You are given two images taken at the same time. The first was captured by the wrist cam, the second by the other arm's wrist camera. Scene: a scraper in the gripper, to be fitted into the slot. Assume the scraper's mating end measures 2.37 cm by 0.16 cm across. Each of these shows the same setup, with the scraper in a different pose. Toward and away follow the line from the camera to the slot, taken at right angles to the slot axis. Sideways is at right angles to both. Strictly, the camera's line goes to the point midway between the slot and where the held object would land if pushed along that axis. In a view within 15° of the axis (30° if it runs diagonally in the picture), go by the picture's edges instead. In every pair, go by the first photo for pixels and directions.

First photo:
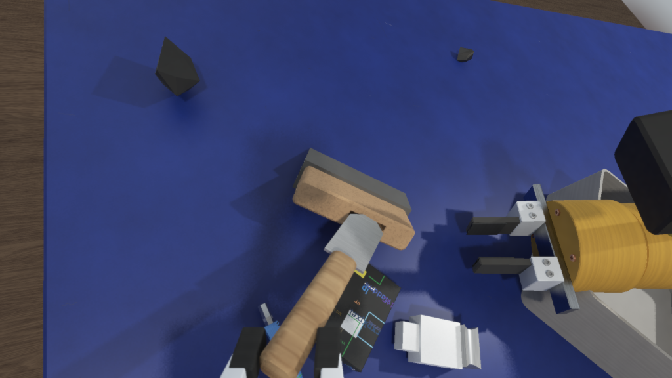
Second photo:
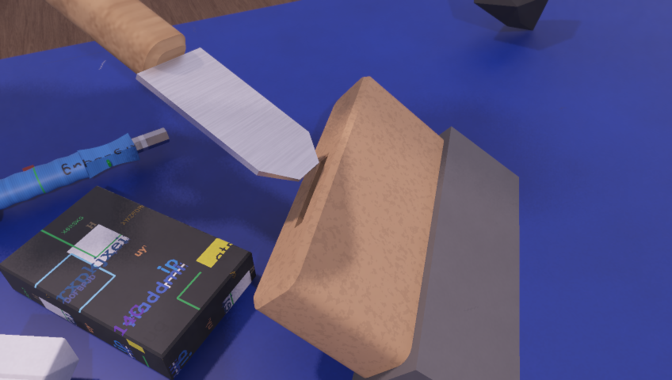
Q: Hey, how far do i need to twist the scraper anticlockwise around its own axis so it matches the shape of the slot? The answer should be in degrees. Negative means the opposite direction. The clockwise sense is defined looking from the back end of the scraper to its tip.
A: -2
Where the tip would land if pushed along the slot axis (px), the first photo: (369, 216)
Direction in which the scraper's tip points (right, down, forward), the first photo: [0.38, -0.42, 0.83]

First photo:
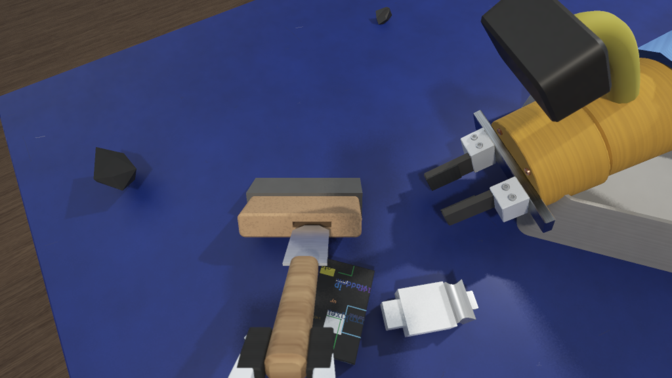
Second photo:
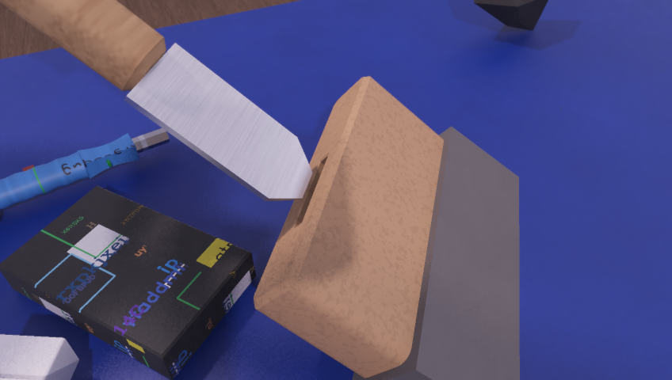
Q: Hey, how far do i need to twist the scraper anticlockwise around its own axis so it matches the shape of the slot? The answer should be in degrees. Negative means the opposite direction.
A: 0
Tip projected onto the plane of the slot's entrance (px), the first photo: (312, 224)
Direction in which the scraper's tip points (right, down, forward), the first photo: [0.00, -0.36, 0.93]

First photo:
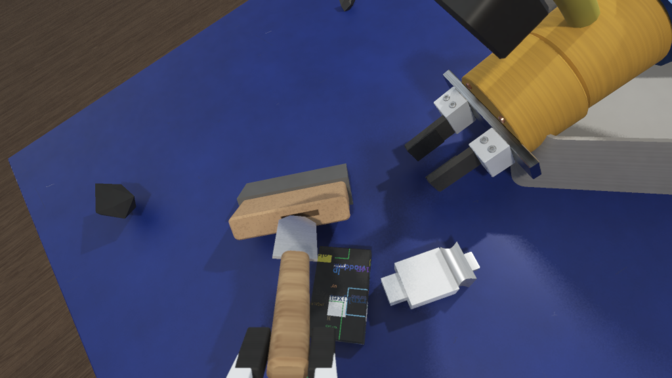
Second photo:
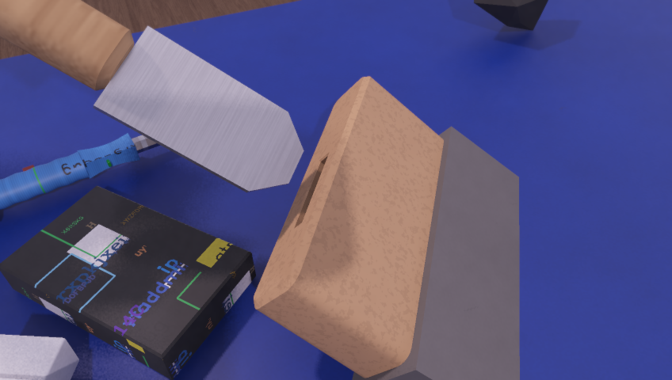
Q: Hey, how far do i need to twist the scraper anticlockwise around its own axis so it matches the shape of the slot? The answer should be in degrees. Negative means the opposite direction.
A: +20
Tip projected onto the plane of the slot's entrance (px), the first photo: (299, 212)
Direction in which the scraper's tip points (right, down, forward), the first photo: [-0.09, -0.43, 0.90]

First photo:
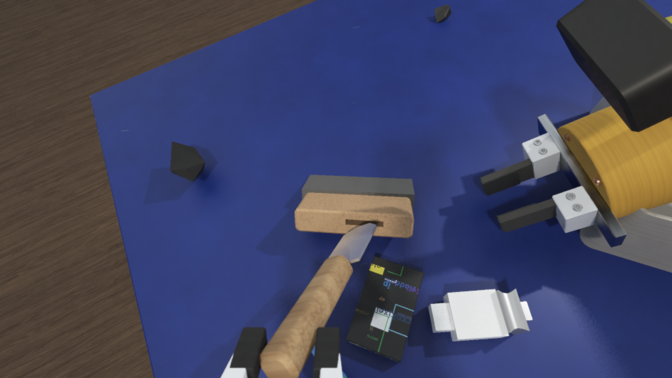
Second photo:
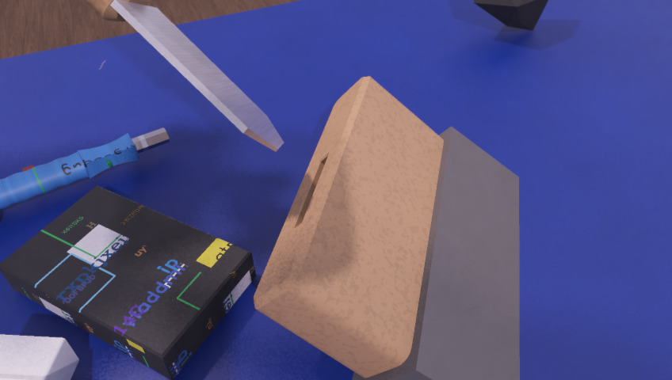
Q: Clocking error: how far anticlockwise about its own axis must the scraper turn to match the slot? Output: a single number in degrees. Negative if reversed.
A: -29
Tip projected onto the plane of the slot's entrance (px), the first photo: (364, 216)
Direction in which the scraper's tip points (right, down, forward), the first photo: [0.34, -0.37, 0.87]

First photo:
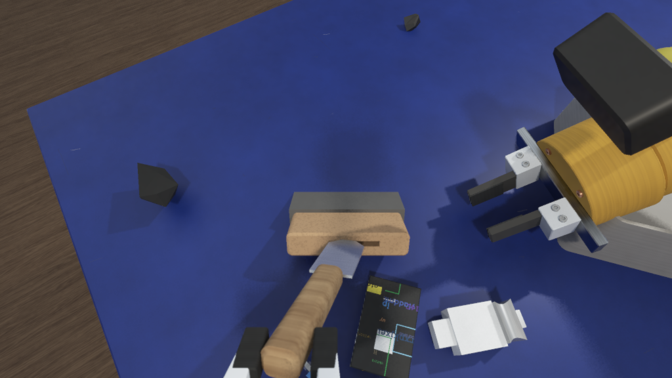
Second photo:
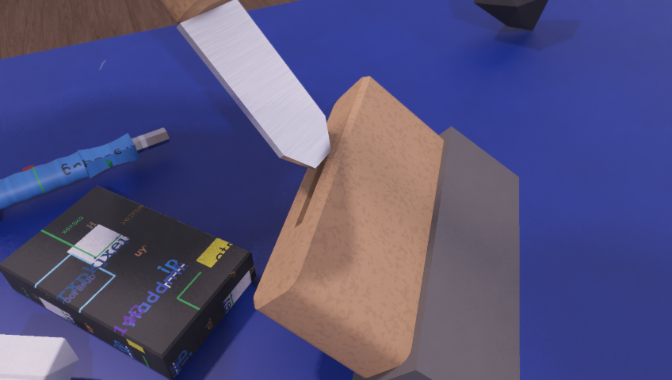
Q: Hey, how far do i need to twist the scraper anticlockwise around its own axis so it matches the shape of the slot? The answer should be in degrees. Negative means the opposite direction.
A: 0
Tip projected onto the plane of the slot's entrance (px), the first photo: (348, 239)
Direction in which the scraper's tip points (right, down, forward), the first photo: [0.24, -0.26, 0.94]

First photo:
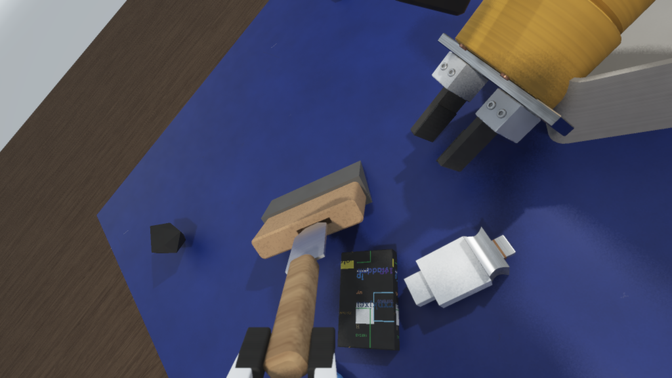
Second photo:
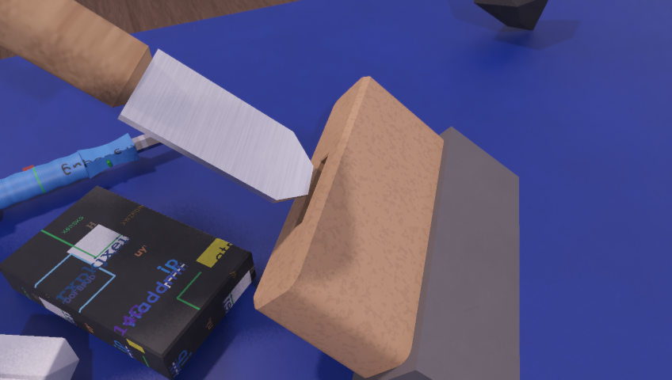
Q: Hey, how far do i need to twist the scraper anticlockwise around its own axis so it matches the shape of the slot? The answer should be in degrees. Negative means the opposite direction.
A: -1
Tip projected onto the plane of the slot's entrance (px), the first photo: (312, 224)
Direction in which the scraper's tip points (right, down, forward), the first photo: [0.00, -0.36, 0.93]
